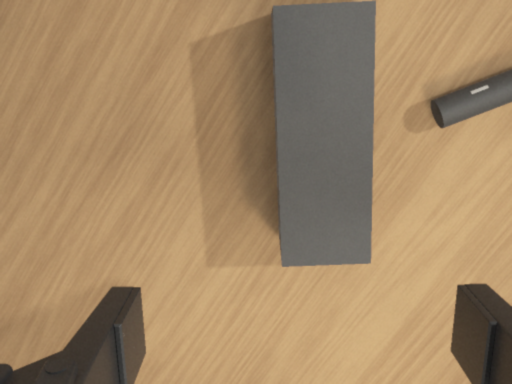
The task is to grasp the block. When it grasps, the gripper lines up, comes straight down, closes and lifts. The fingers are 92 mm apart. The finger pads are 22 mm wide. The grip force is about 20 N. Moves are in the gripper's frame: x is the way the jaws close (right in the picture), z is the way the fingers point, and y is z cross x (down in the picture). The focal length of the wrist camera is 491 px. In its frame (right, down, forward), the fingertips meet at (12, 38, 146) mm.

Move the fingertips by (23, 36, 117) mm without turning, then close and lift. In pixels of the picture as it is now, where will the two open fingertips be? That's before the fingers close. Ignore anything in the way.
(239, 267) and (408, 266)

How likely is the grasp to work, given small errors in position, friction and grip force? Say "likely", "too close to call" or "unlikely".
too close to call

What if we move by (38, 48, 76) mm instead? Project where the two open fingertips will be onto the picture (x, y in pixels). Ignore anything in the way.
(268, 327) and (463, 325)

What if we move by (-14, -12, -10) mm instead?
(81, 299) and (419, 296)

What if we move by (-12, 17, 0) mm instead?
(108, 369) and (407, 367)

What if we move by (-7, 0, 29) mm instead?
(144, 277) and (403, 275)

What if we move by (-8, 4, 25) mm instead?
(139, 292) and (402, 289)
